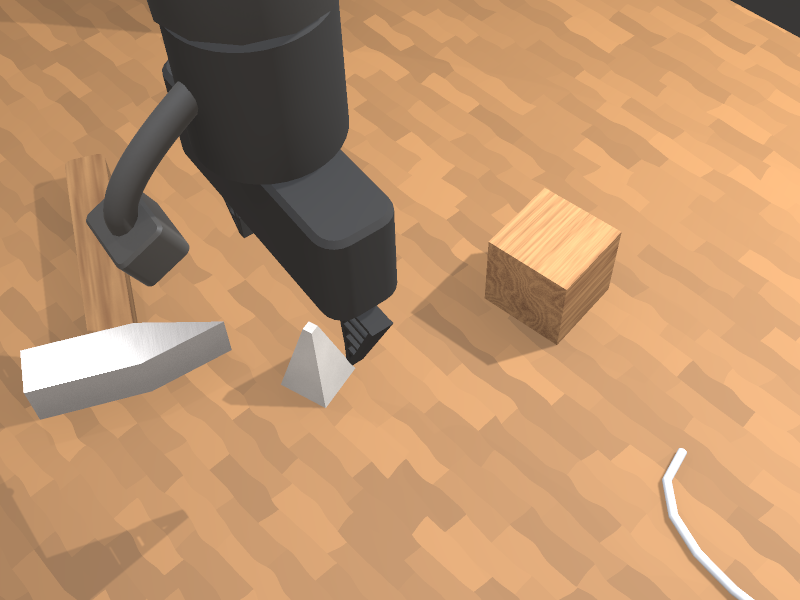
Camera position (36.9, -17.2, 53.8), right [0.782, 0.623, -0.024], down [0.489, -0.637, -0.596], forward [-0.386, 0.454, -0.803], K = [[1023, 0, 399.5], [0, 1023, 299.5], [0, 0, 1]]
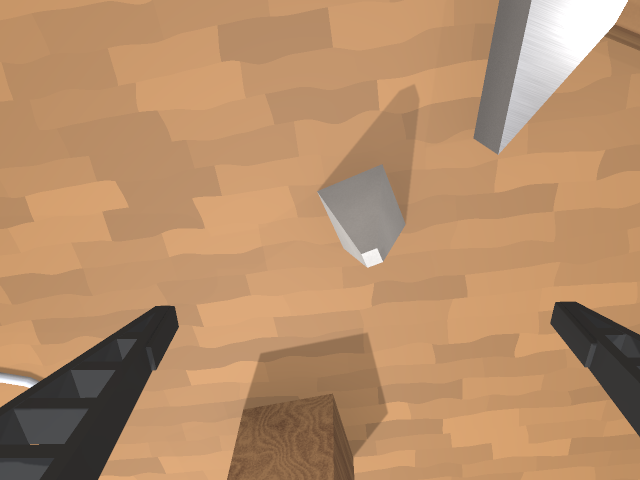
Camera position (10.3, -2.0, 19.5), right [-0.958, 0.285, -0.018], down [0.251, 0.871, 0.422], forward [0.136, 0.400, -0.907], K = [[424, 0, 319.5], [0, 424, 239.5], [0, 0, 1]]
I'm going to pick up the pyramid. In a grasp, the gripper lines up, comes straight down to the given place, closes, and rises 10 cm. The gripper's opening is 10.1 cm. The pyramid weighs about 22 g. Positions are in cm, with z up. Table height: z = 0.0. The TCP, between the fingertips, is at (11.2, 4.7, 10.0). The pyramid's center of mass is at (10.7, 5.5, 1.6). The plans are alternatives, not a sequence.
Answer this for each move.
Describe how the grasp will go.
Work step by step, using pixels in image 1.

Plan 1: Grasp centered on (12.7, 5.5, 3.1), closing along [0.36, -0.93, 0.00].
Open fingertips: (308, 438) and (365, 299)
Their height above the table: 3.1 cm
Way in: clear.
Between the pads: nothing. They close 0.4 cm to the side of it.
Answer: The fingers miss it, and close on air.

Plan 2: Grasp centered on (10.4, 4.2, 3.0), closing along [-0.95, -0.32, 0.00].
Open fingertips: (218, 339) and (374, 385)
Their height above the table: 3.0 cm
Way in: clear.
The fingers overlap it by 0.6 cm from their tips.
They meet a corner or a slope.
That's too steep for friction to hold.
Answer: It slips out as the fingers close.

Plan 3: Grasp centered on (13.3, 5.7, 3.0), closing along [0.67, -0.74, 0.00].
Open fingertips: (345, 301) and (351, 445)
Their height above the table: 3.0 cm
Way in: clear.
Between the pads: nothing. They close 0.4 cm to the side of it.
Answer: The fingers miss it, and close on air.
